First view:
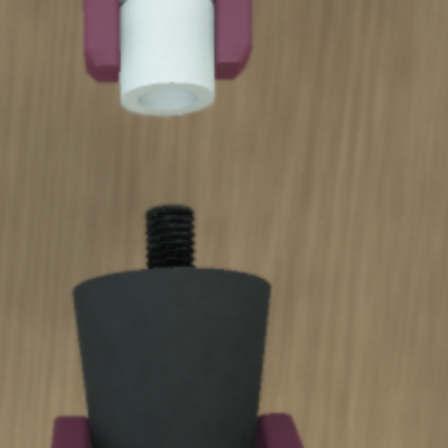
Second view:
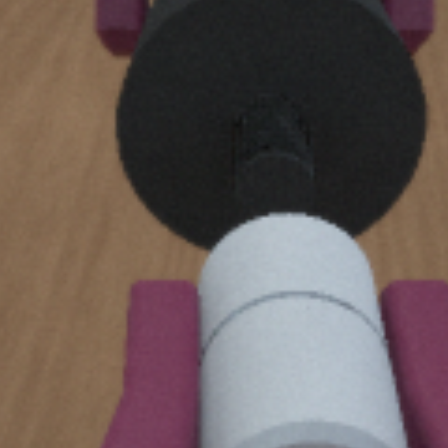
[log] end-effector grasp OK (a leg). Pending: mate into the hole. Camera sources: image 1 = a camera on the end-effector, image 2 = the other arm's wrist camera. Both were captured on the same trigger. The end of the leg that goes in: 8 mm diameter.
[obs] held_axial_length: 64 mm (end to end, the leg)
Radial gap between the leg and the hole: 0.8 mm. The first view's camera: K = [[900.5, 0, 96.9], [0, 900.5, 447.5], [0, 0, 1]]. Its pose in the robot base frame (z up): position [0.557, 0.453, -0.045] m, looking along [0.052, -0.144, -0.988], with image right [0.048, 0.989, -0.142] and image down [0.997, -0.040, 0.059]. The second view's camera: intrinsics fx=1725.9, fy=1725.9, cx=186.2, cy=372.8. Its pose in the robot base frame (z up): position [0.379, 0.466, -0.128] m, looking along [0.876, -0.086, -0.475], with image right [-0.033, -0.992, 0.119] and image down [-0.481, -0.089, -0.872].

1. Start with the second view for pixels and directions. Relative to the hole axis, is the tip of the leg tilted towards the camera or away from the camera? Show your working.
Tip at [275, 190]
30 mm back along its center line: [265, 55]
If it were straight, that would be at [263, 77]
The difference has a component of 21.4 px towards the camera
At about 8.84 px/mm, that's 21.4 / 8.84 = 2.4 mm
Its back end leans asin(2.4 / 30) = 5° that way, so its tip points away from the camera
So: Away

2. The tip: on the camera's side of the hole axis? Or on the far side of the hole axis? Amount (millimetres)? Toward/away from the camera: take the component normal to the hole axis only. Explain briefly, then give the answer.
The second view: tip at [275, 190], hole at [285, 293]
The first view: tip at [169, 211], hole at [167, 99]
Let g be the gap along the axis, d the offset away from the second view's camera, and s the offset to the right in the second view
s ≈ 0.1 mm
In the second view it looks 9.6 mm out along the axis: 0.46 g - 0.89 d = 9.6
In the first view it looks 16.4 mm out along the axis: 0.94 g + 0.32 d - 0.06 s = 16.4
Solving: g = 18.0 mm, d = -1.5 mm
So: Camera's side, 1.5 mm

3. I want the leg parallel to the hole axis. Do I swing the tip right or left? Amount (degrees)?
Right, 1°
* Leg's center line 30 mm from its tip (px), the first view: [172, 401]
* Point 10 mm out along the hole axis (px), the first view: [168, 163]
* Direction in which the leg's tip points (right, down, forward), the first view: [-0.01, -1.00, 0.05]
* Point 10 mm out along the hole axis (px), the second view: [280, 242]
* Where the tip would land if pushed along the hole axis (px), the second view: [285, 278]
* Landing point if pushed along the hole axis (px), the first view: [168, 96]
